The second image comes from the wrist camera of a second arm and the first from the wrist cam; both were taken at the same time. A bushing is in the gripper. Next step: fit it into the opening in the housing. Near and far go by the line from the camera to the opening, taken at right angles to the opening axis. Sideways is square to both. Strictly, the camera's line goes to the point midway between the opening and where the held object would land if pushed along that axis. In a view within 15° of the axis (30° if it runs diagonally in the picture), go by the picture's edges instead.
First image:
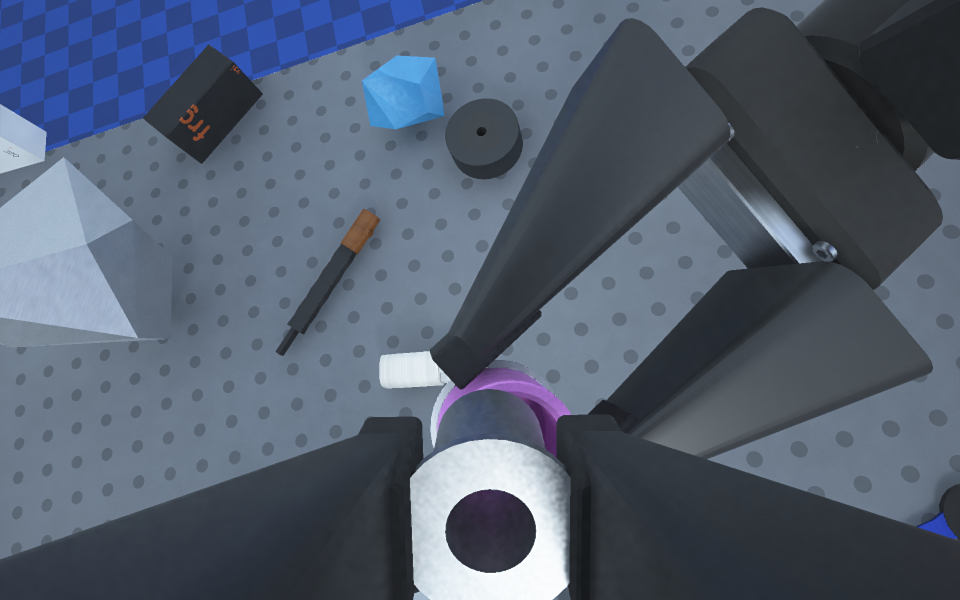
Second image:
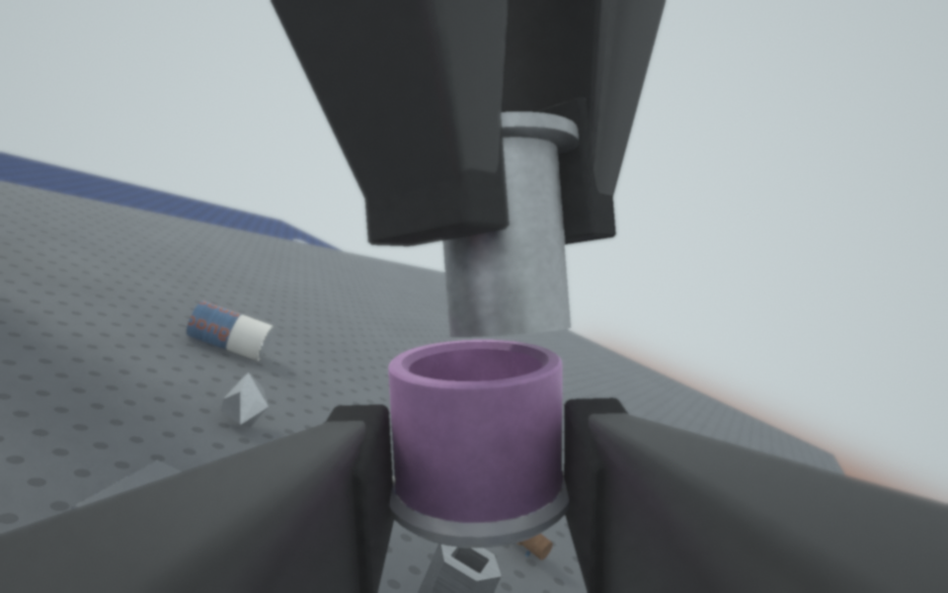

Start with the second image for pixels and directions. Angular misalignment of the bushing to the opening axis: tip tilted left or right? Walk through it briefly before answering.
Tip at [510, 332]
10 mm back along its center line: [505, 269]
If it were straight, that would be at [509, 270]
The difference has a component of 3.4 px left
At about 6.29 px/mm, that's 3.4 / 6.29 = 0.5 mm
Its back end leans asin(0.5 / 10) = 3° that way, so its tip points right
Answer: right

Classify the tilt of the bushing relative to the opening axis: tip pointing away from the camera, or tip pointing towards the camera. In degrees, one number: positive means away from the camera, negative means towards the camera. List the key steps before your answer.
Tip at [510, 332]
10 mm back along its center line: [505, 269]
If it were straight, that would be at [509, 270]
The difference has a component of 1.4 px away from the camera
At about 0.77 px/mm, that's 1.4 / 0.77 = 1.8 mm
Its back end leans asin(1.8 / 10) = 10° that way, so its tip points towards the camera
Answer: -10

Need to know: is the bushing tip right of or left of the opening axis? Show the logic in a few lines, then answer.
Tip at [510, 332], opening at [475, 359]
Gap along the axis ≈ 4.0 mm
Pushed straight in, it lands at [510, 356]
Its miss has a component of 35.5 px right
Scale that way ≈ 6.23 px/mm
Offset = 35.5 / 6.23 = 5.7 mm
Answer: right

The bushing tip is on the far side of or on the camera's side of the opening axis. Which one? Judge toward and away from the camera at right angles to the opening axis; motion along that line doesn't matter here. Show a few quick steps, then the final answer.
The second image: tip at [510, 332], opening at [475, 359]
The first image: tip at [489, 439], opening at [511, 451]
Let g be the gap along the axis, d the offset away from the second image's camera, and s the offset to the right in the second image
s ≈ 5.7 mm
In the second image it looks 4.2 mm out along the axis: 0.96 g + 0.27 d - 0.01 s = 4.2
In the first image it looks -2.4 mm across the axis (right is positive): -0.98 d - 0.21 s = -2.4
Solving: g = 4.1 mm, d = 1.2 mm
Answer: far side
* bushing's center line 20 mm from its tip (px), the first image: [490, 491]
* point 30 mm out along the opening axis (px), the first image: [541, 507]
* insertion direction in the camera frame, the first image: [-0.09, -0.01, 1.00]
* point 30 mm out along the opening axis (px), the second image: [469, 167]
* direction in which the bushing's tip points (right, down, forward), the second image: [0.08, 1.00, -0.02]
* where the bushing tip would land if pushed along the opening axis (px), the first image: [487, 434]
